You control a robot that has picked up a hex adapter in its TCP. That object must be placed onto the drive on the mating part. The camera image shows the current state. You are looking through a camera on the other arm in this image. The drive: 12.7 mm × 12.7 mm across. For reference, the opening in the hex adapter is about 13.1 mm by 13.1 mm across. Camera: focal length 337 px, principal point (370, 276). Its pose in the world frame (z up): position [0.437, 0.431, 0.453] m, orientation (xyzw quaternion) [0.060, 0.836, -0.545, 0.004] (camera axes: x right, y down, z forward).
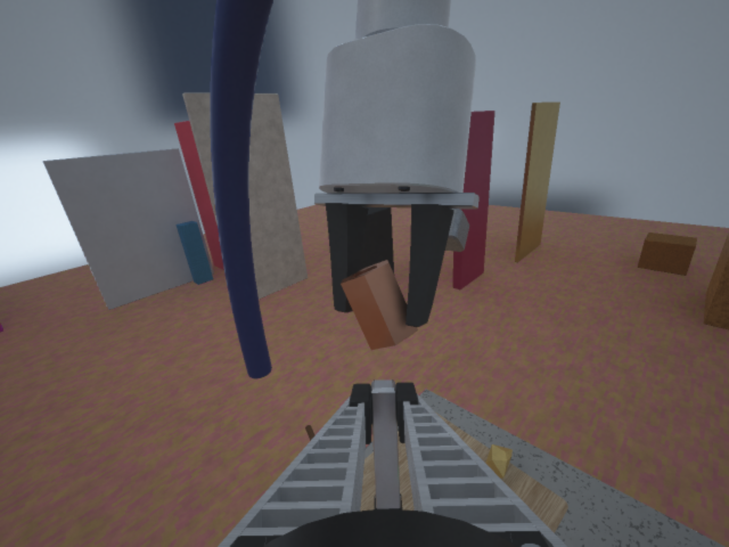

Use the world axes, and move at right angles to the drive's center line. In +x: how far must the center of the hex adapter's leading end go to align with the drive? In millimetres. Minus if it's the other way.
6.6
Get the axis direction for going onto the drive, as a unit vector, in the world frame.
[0.05, 0.30, -0.95]
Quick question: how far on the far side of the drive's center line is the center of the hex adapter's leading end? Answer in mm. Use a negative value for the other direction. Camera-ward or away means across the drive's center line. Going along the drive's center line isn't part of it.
4.1
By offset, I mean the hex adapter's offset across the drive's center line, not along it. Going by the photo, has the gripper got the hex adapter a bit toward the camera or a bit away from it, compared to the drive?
A bit away from the camera, 4.1 mm.
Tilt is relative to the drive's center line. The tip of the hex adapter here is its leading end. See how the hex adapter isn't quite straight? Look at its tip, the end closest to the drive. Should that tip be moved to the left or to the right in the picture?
Left
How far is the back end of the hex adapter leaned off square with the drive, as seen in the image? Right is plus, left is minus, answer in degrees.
-21°
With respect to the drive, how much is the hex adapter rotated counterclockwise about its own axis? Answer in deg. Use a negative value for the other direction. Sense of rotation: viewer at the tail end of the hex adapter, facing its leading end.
2
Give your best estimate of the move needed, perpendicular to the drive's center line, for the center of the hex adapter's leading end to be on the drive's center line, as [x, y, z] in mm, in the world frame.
[6.6, 3.1, 1.4]
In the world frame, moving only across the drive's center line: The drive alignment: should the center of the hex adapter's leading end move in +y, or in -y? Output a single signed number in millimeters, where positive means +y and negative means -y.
3.1
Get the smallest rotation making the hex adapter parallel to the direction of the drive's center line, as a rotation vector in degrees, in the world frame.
[0, -20, -6]
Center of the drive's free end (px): (383, 383)
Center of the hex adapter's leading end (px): (393, 336)
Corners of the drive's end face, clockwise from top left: (373, 379), (393, 379), (393, 387), (372, 388)
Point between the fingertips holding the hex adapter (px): (378, 317)
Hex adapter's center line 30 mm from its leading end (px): (370, 283)
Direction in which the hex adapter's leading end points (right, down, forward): [0.40, 0.91, 0.13]
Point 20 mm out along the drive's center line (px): (381, 346)
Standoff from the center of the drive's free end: 23.8 mm
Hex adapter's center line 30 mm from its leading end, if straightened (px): (391, 278)
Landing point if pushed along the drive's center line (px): (395, 380)
